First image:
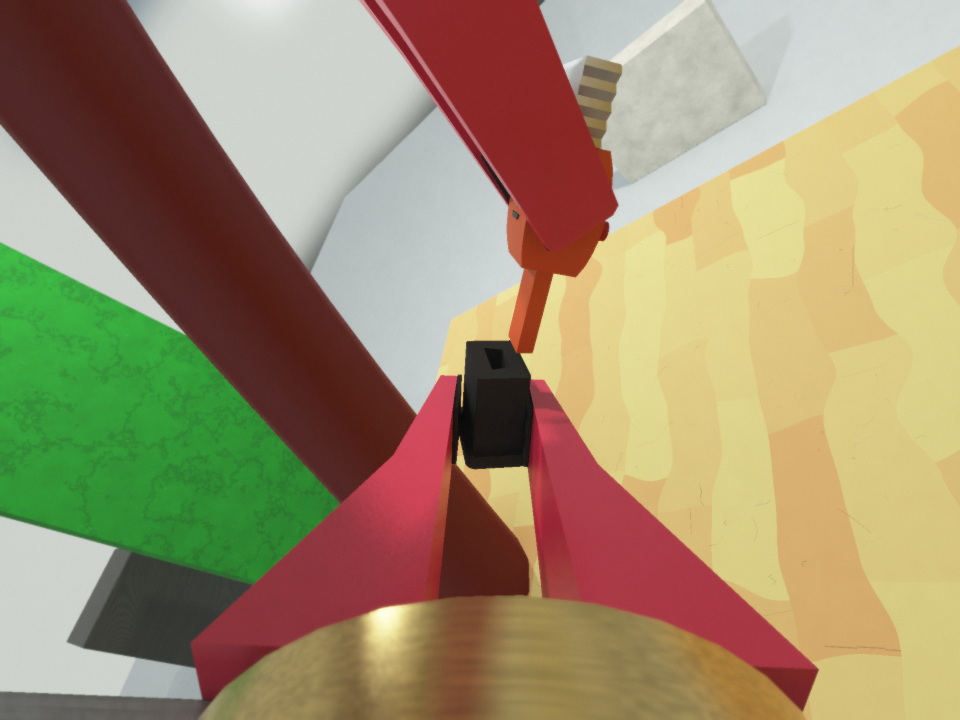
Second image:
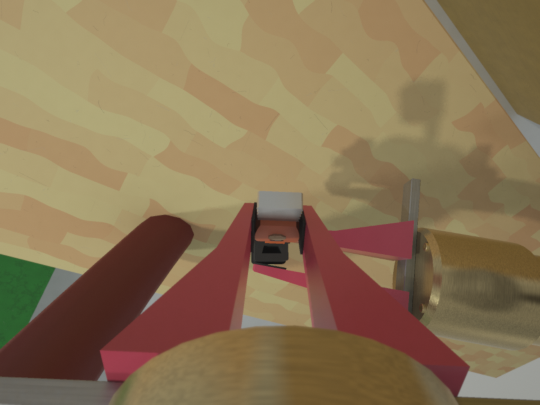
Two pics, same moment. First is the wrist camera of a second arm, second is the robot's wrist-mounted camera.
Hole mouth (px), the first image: (496, 358)
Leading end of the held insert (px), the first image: (520, 345)
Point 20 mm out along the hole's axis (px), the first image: (503, 281)
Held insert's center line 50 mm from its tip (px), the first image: (574, 126)
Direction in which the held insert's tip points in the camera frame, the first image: [-0.20, 0.91, 0.38]
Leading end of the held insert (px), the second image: (274, 239)
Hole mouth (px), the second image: (271, 249)
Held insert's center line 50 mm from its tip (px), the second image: (278, 210)
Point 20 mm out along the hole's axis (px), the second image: (275, 246)
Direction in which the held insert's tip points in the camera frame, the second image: [-0.02, 0.38, 0.93]
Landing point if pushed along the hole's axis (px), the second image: (274, 240)
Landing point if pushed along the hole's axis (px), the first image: (518, 360)

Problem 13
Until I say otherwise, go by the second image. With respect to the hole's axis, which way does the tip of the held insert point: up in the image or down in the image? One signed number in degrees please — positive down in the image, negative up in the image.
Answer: 9

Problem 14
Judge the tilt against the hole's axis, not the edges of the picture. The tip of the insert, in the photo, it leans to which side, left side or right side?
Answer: right

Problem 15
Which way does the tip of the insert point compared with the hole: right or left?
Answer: Right

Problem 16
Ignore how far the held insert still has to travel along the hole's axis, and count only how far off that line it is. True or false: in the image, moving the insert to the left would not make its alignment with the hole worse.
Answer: True

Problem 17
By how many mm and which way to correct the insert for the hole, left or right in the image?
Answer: 1.5 mm left

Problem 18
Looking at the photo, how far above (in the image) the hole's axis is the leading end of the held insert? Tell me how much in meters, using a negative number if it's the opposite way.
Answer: 0.0052

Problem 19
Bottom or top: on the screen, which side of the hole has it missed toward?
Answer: top

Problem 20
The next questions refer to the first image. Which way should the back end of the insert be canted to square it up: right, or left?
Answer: It should be canted left.
